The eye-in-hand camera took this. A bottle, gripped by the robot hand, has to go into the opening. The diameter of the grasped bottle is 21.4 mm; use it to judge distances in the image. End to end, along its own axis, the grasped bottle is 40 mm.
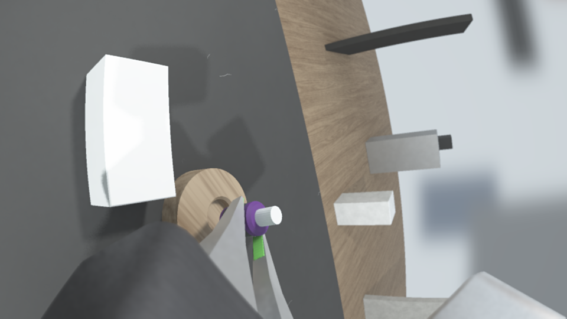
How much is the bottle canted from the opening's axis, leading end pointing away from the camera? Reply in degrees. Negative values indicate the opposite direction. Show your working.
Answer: Leading end at (229, 223)
30 mm back along its center line: (263, 217)
If it were straight, that would be at (265, 225)
The difference has a component of 1.3 px towards the camera
At about 1.0 px/mm, that's 1.3 / 1.0 = 1.3 mm
Its tail end leans asin(1.3 / 30) = 2° that way, so its leading end points away from the camera
So: 2
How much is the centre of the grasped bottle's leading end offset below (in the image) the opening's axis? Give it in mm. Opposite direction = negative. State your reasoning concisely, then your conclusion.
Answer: Leading end at (229, 223), opening at (222, 216)
Gap along the axis ≈ 13.8 mm
Pushed straight in, it lands at (215, 222)
Its miss has a component of 6.4 px down in the image
Scale that way ≈ 1.41 px/mm
Offset = 6.4 / 1.41 = 4.5 mm
So: 4.5
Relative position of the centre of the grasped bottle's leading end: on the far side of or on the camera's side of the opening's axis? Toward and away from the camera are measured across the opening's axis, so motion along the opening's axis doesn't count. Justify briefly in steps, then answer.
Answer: Leading end at (229, 223), opening at (222, 216)
Gap along the axis ≈ 13.8 mm
Pushed straight in, it lands at (215, 222)
Its miss has a component of 6.6 px towards the camera
Scale that way ≈ 1.01 px/mm
Offset = 6.6 / 1.01 = 6.5 mm
So: camera's side
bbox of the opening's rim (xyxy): [209, 199, 233, 233]
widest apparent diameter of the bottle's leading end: 26 px
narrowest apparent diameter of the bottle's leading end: 18 px
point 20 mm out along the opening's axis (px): (242, 217)
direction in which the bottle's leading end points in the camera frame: [-0.81, 0.25, 0.53]
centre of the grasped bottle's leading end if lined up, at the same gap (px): (236, 216)
